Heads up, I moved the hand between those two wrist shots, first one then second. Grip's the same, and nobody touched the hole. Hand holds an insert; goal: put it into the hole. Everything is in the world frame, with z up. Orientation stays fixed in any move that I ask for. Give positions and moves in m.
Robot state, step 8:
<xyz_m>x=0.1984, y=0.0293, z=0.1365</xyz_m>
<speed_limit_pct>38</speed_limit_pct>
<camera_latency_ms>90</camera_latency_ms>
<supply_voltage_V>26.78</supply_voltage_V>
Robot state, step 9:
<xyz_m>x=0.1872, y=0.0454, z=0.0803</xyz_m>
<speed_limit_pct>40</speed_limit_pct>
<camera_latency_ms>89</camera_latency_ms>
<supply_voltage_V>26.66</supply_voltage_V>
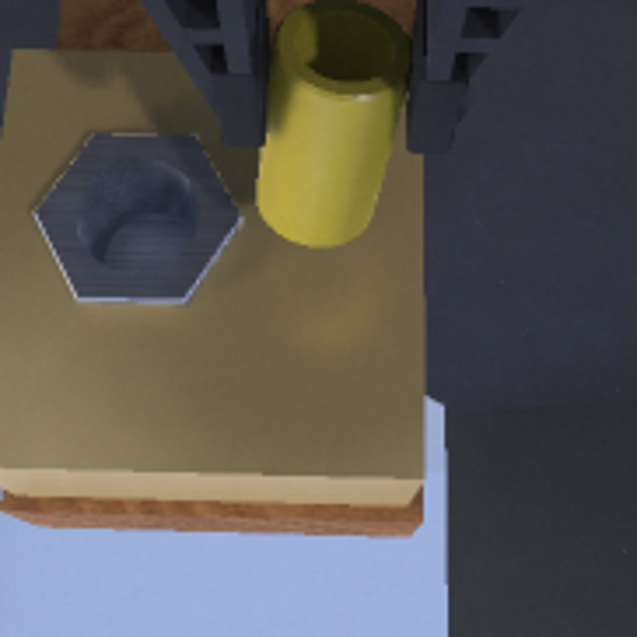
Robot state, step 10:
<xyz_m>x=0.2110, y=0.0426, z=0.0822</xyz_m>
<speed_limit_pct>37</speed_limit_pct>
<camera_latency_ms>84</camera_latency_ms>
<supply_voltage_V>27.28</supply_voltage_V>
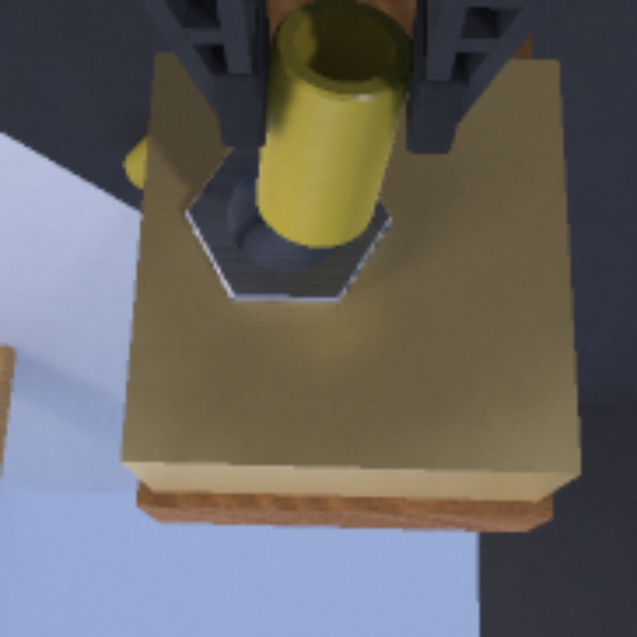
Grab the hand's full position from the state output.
x=0.2110, y=0.0426, z=0.0822
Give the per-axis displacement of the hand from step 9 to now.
x=0.0238, y=-0.0028, z=0.0019
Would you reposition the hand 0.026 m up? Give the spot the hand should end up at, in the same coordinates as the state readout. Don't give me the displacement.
x=0.2110, y=0.0426, z=0.1082
